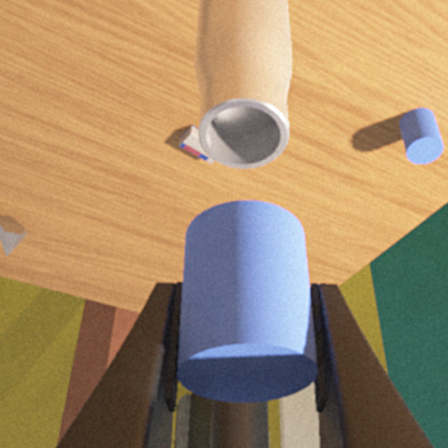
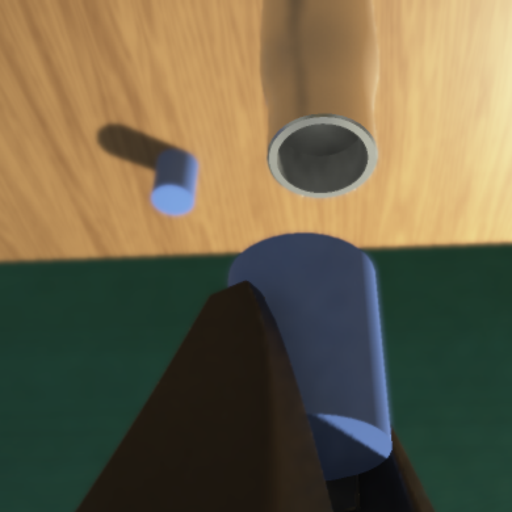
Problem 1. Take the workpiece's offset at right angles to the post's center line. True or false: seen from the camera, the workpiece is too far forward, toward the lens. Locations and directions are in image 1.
False
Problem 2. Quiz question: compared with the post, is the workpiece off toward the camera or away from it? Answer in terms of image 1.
Away from it
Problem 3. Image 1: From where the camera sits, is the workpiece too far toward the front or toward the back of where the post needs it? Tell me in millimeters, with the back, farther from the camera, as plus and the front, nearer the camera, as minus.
+4.9 mm
